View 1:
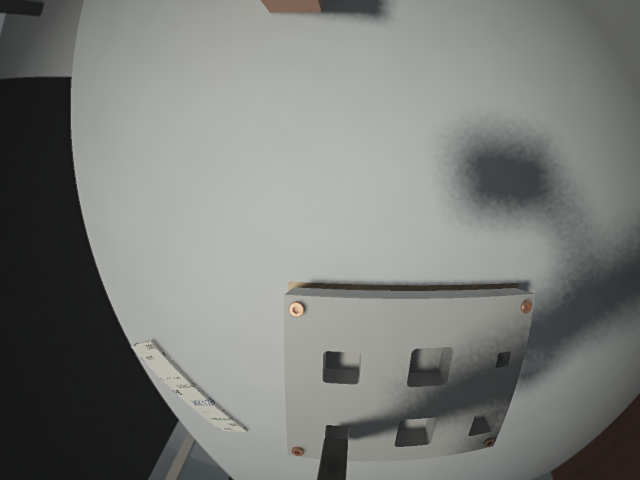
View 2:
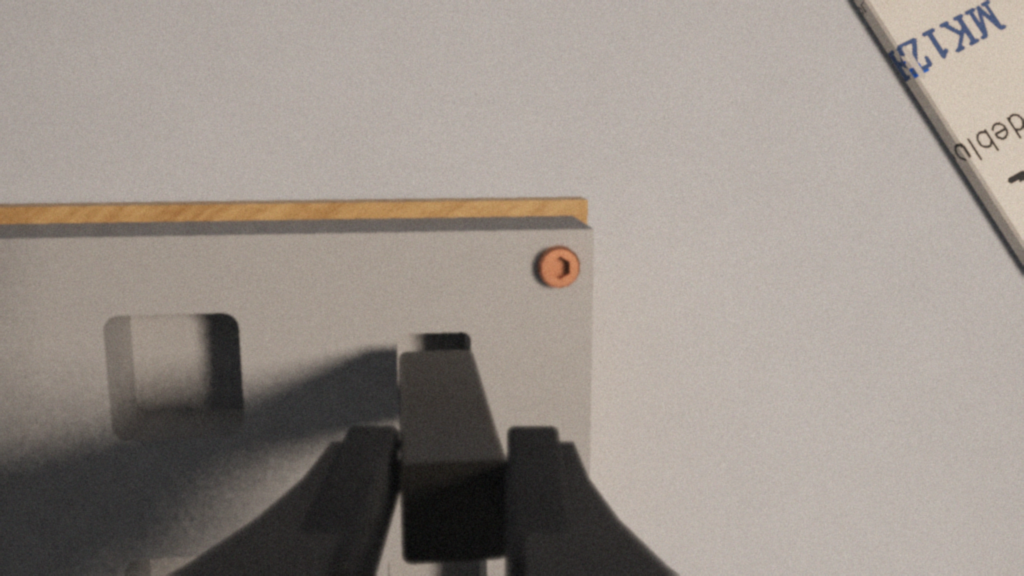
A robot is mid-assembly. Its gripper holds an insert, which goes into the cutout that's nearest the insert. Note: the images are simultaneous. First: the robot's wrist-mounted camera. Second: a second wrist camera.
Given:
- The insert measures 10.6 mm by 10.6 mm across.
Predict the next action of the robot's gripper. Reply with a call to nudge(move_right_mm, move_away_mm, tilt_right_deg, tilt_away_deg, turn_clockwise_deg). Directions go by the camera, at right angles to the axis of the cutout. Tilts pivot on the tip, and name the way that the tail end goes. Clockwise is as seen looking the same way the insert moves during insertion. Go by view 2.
nudge(0.0, 0.0, 0, 0, 0)
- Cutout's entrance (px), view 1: (336, 433)
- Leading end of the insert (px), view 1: (335, 446)
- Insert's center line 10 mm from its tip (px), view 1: (333, 461)
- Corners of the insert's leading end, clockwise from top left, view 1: (324, 437), (348, 439), (346, 454), (323, 452)
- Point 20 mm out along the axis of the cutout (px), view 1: (333, 462)
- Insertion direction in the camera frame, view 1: [0.12, 0.01, 0.99]
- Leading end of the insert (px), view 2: (437, 386)
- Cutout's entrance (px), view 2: (434, 368)
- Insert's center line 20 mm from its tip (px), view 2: (444, 435)
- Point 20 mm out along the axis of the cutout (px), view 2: (440, 410)
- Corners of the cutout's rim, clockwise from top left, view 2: (396, 334), (471, 331), (471, 402), (398, 405)
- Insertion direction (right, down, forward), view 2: [-0.12, -0.19, 0.97]
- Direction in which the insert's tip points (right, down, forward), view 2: [-0.12, -0.19, 0.97]
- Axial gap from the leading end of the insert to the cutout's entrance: 9.3 mm
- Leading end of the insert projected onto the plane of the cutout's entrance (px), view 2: (434, 368)
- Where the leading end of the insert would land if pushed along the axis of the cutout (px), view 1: (336, 433)
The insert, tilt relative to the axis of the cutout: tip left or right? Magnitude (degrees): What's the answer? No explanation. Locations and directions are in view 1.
0.1° left
